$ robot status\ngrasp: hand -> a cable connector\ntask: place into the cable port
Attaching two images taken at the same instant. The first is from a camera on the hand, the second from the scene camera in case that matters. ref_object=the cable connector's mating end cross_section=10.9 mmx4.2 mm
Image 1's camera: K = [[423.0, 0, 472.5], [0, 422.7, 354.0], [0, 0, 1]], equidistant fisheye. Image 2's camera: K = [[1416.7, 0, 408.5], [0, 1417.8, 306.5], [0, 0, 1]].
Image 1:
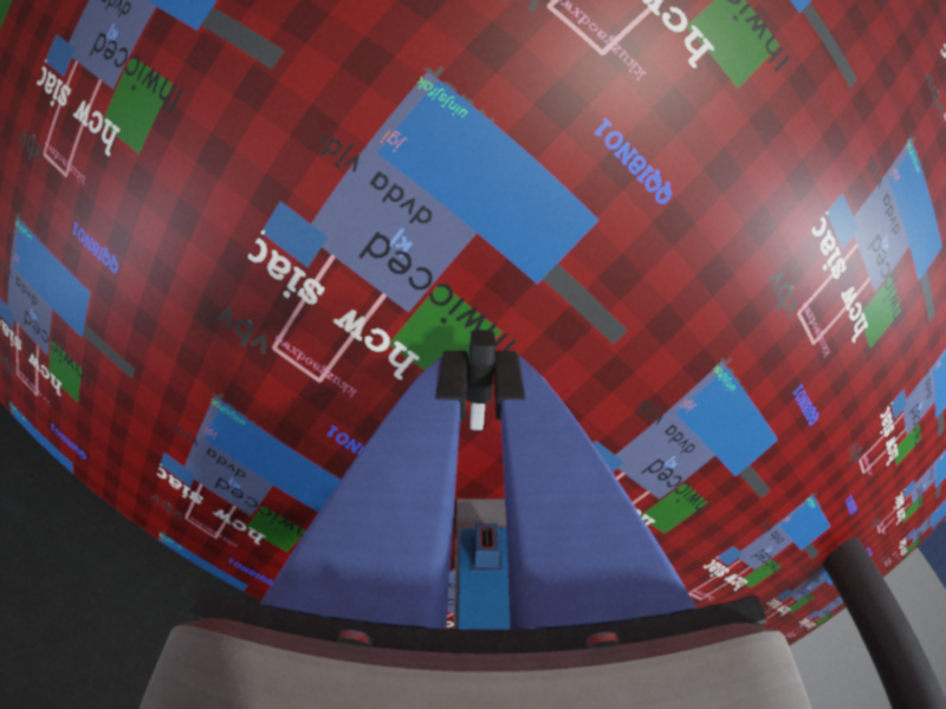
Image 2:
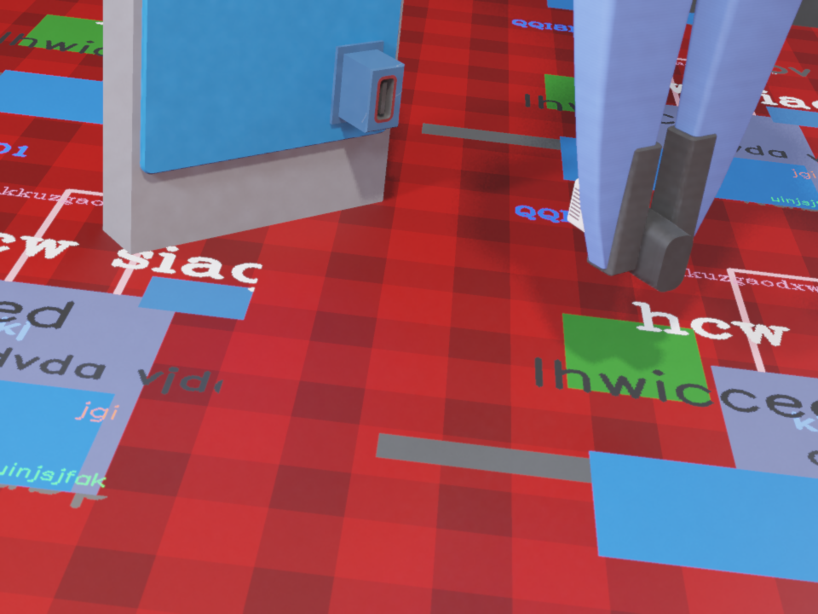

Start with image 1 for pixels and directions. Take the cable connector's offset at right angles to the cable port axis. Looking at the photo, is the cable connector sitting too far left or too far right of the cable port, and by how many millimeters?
Too far left, 5.8 mm
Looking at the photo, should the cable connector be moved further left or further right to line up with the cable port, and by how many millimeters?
Further right, 5.8 mm
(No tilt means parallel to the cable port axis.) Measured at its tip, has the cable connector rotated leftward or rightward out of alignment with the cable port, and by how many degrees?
Leftward, 2.8°
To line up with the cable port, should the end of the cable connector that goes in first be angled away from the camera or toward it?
away
